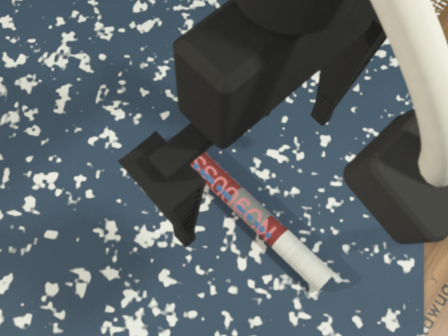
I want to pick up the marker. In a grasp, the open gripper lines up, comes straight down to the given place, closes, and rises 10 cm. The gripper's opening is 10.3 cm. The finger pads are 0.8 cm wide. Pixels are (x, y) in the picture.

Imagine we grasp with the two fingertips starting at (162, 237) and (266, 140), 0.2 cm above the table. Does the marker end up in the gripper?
Yes.
